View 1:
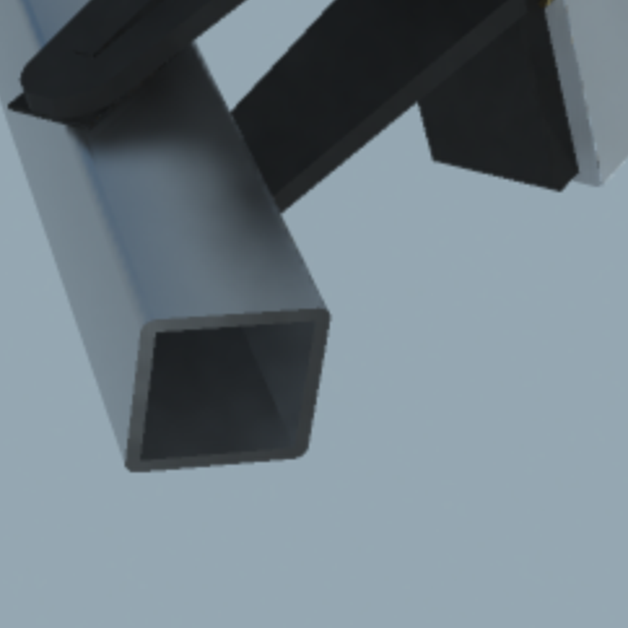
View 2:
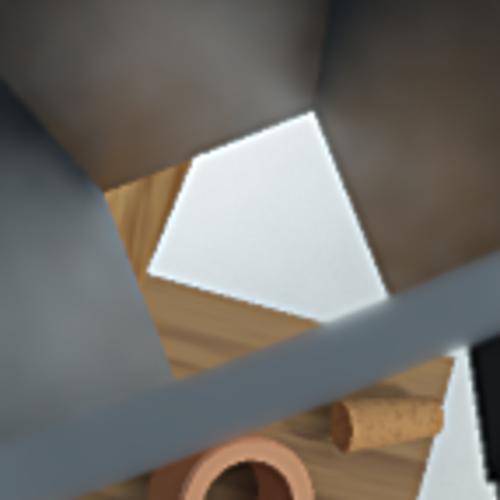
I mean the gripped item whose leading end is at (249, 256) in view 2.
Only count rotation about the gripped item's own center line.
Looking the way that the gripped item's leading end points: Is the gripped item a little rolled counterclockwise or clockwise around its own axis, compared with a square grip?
Counterclockwise

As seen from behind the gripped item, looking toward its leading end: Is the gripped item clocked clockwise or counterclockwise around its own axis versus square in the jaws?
Counterclockwise

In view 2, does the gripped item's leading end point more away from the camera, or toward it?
Away
